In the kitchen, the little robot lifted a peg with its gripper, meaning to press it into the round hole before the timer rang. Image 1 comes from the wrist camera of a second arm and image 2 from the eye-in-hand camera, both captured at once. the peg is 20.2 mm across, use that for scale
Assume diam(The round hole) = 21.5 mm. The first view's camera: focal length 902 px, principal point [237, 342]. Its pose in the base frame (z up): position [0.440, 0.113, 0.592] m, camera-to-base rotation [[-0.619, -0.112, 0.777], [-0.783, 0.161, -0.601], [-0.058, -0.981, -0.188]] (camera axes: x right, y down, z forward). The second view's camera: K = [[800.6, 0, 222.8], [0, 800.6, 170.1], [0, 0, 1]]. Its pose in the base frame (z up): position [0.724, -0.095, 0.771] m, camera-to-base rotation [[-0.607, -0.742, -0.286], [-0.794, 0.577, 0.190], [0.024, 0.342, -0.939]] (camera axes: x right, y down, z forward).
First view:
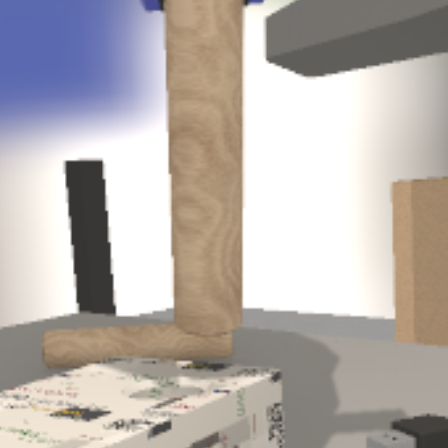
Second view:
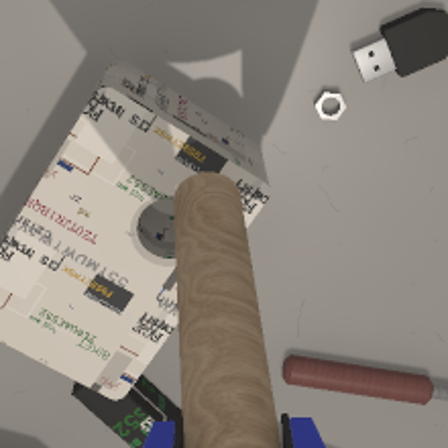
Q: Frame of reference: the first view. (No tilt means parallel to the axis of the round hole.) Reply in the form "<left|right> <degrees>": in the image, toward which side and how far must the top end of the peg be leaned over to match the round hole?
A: left 2.3
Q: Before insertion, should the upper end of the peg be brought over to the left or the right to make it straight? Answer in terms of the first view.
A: left
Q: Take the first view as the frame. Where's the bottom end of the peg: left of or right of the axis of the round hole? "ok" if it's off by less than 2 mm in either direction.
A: Right
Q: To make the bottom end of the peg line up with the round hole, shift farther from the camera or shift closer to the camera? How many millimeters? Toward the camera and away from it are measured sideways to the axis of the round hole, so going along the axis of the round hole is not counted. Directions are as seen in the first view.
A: 16.8 mm closer
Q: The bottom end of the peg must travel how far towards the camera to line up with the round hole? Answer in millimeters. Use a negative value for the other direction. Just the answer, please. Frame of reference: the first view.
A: 16.8
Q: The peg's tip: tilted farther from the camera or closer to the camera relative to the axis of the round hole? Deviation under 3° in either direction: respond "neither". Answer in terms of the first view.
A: Farther
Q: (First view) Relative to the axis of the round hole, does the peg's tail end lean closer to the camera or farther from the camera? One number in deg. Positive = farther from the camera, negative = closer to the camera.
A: -13.6
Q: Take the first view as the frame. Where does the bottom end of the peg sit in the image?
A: [208, 324]
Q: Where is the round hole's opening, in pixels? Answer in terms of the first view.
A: [166, 387]
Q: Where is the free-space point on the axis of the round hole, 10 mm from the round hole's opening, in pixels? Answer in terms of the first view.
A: [164, 352]
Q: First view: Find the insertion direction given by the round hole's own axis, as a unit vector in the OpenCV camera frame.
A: [0.06, 0.98, 0.19]
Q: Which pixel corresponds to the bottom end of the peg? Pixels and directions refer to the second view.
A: [207, 197]
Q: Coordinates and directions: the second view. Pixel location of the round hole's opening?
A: [169, 231]
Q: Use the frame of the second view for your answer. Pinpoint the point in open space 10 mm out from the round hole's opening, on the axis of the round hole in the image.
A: [168, 244]
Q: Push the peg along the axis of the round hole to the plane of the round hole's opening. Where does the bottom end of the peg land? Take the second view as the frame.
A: [206, 181]
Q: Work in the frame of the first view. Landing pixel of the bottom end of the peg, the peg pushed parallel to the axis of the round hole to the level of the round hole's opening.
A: [211, 371]
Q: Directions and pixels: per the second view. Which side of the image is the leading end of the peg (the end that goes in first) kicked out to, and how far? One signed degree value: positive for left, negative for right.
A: 3.7°
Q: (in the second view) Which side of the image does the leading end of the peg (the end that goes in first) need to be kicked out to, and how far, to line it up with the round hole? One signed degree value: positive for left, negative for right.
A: -3.7°
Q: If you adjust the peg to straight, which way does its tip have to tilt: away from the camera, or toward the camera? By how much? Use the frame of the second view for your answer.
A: Away from the camera, 13.3 degrees
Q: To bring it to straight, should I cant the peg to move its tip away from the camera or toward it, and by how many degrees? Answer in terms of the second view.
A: Tip away from the camera, 13.3°
